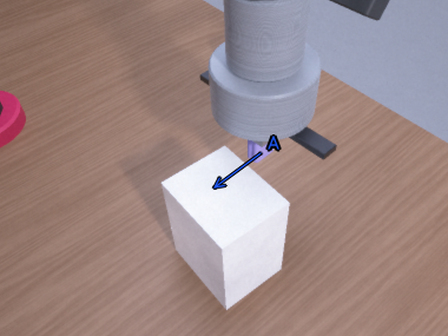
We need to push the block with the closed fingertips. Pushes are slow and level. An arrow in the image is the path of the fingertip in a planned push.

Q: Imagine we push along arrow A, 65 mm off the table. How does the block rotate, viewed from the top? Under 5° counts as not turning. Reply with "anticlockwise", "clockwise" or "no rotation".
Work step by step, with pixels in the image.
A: The push goes from [260, 153] to [214, 187].
In the image, it goes mostly left.
The center of mass is at [225, 229]. Projected to the push's height, it's at [224, 215].
The push's line passes above the center of mass.
Pushing left, above the center of mass, turns it counterclockwise.
Answer: anticlockwise
